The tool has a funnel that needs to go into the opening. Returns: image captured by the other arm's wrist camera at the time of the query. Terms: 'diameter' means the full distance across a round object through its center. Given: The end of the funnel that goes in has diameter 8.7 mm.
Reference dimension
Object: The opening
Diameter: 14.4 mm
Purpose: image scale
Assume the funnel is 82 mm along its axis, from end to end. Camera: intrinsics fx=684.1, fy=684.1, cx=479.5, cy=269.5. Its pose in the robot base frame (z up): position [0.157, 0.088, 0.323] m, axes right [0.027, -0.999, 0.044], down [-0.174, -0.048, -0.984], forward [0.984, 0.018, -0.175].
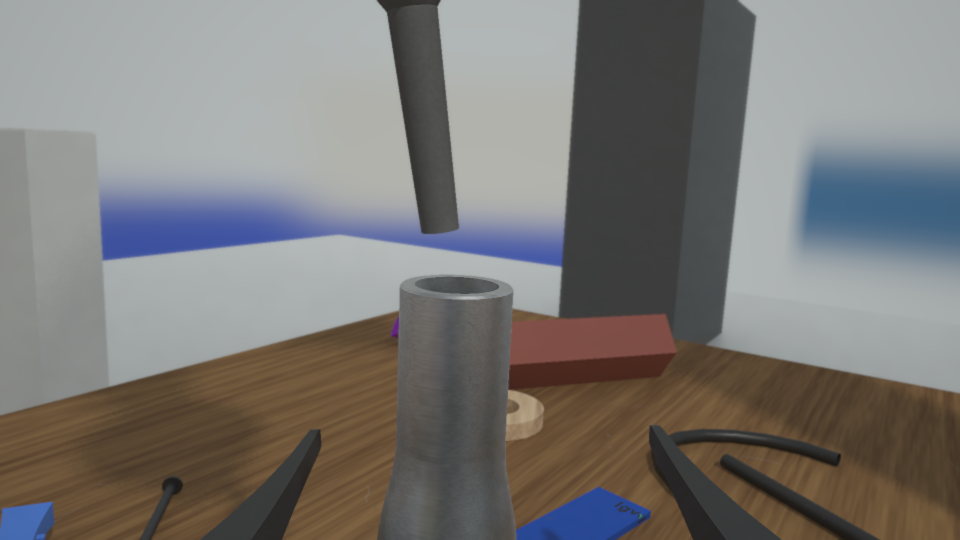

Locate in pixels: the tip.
(440, 230)

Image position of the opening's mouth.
(456, 284)

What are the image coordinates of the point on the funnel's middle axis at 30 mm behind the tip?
(418, 60)

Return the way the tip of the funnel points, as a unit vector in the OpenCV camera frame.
[0.11, 0.97, 0.22]

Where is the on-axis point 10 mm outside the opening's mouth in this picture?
(459, 225)

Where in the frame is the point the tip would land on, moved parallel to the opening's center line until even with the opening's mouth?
(438, 272)

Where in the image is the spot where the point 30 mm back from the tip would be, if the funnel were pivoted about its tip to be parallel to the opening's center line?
(446, 60)

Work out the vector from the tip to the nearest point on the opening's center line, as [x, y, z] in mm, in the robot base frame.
[-11.1, -4.0, 0.0]

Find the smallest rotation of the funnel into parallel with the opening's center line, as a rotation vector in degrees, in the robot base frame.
[9, 3, 0]

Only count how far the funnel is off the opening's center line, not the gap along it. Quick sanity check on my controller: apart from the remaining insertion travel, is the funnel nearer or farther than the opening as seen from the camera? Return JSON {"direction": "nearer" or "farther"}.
{"direction": "farther"}

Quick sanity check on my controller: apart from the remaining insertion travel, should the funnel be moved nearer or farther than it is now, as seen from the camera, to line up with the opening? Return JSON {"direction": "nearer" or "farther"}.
{"direction": "nearer"}

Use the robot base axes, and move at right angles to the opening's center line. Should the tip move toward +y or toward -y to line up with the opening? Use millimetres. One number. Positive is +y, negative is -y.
-4

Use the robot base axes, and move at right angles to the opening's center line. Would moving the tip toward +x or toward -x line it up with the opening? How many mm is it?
-x, 11 mm

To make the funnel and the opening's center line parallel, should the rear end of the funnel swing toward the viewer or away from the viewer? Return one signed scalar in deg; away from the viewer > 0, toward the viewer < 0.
2.6

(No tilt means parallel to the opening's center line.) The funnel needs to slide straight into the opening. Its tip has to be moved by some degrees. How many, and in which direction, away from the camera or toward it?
2.6 degrees, toward the camera.

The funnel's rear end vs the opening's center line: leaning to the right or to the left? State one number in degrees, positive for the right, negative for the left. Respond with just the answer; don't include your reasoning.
-9.0

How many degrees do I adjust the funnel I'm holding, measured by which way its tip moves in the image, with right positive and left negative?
-9.0°
